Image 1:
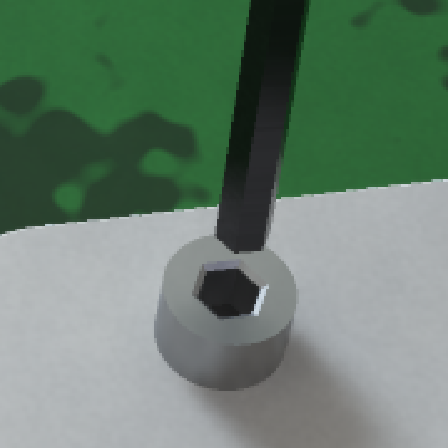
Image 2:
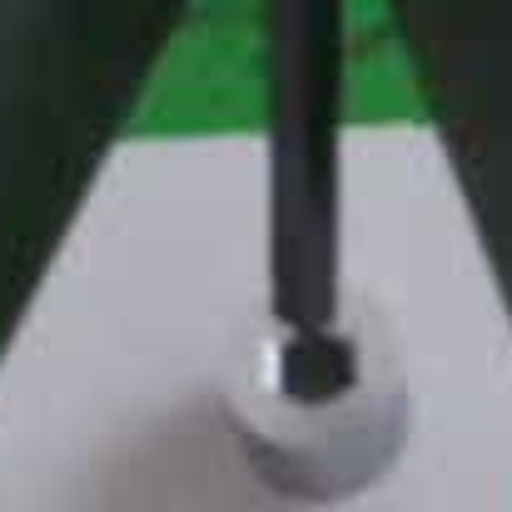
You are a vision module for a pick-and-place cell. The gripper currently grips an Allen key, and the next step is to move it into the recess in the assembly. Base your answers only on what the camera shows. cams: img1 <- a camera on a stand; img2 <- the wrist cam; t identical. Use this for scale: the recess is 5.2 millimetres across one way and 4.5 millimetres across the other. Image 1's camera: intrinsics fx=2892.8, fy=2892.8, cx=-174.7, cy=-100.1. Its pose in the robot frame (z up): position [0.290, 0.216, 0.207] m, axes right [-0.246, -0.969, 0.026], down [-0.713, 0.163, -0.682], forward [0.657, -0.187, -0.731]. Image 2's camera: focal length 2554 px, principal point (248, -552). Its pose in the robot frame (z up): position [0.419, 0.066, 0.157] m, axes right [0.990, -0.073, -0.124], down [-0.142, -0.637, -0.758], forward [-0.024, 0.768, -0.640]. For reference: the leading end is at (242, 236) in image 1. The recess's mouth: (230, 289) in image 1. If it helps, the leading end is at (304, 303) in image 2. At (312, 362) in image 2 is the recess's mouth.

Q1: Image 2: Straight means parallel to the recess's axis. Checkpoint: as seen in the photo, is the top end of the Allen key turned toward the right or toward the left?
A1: right
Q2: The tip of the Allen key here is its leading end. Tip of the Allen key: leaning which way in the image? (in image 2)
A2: Left
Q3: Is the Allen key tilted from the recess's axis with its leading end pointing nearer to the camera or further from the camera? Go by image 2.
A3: further
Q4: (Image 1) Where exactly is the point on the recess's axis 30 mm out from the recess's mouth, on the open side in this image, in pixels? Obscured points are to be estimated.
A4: (283, 45)
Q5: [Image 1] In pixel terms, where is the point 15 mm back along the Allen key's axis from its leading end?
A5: (264, 98)
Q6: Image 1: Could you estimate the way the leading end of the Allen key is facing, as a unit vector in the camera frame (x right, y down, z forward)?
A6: [-0.02, 0.76, 0.65]
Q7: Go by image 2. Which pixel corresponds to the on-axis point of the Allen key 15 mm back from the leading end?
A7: (304, 154)
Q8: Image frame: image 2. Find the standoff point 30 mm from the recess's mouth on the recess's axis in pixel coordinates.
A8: (249, 57)
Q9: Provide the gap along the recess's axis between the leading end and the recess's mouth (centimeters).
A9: 0.66
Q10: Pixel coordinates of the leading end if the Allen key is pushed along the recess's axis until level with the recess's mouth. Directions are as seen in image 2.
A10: (317, 364)
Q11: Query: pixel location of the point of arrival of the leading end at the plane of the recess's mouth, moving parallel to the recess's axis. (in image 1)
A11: (231, 286)
